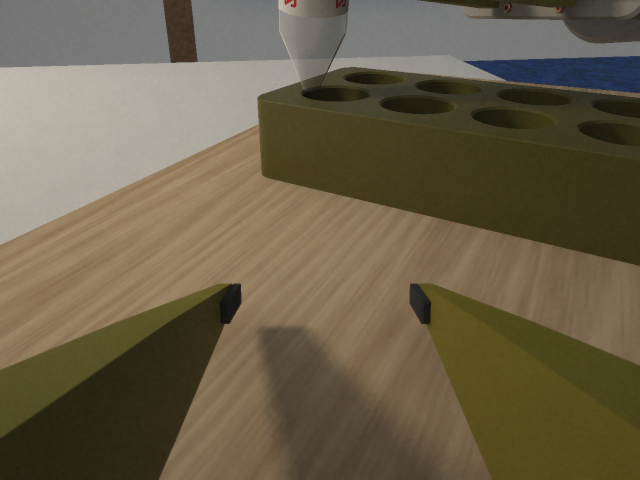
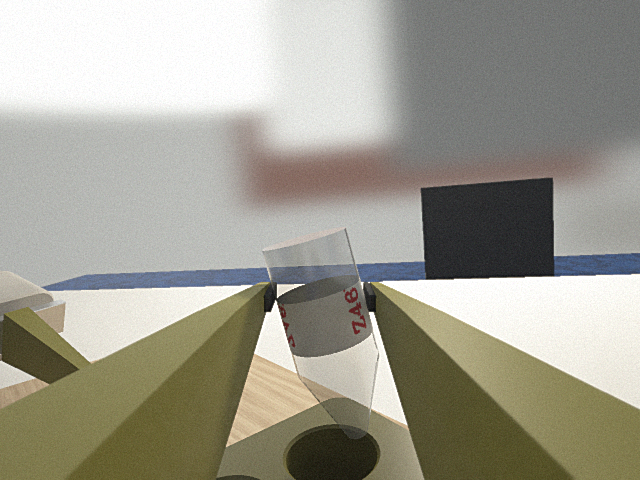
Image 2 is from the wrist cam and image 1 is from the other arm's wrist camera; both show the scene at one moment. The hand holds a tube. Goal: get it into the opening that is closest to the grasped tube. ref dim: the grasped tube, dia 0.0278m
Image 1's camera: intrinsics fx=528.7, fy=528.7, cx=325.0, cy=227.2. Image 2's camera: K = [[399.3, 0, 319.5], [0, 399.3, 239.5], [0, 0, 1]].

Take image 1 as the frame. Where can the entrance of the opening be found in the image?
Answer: (336, 92)
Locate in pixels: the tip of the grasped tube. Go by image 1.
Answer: (311, 88)
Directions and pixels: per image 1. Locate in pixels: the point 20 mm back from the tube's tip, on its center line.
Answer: (312, 42)
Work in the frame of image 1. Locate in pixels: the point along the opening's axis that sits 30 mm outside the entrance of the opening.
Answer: (337, 18)
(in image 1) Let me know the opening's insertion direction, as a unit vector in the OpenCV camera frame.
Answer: [0.00, 0.89, 0.46]
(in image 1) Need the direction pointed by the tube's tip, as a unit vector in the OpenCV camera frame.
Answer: [-0.05, 0.79, 0.61]
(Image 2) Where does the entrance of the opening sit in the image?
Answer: (331, 452)
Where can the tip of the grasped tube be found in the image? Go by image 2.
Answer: (357, 432)
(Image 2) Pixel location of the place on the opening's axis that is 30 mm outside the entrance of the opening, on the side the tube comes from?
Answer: (323, 361)
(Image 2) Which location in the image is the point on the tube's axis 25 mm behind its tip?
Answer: (338, 362)
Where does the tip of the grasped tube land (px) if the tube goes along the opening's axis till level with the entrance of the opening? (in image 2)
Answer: (357, 434)
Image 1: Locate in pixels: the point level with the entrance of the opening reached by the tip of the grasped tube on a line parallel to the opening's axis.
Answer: (311, 90)
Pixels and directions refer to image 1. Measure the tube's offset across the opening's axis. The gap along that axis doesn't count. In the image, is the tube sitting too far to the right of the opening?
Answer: No
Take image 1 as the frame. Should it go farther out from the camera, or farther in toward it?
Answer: Farther in toward the camera, 5.3 mm.
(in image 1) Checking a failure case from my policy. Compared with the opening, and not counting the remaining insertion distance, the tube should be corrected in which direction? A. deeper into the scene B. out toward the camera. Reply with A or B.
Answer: B
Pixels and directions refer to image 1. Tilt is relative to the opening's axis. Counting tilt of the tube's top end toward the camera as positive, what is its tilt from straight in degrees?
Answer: 10°
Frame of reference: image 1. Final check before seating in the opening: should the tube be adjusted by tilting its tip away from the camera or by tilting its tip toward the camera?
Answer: It should be adjusted by tilting its tip 10° toward the camera.
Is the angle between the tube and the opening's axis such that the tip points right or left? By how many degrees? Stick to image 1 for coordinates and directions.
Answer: 3° left
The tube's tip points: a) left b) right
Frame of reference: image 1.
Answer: a
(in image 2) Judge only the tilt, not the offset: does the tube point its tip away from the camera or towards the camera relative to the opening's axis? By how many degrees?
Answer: 1° towards
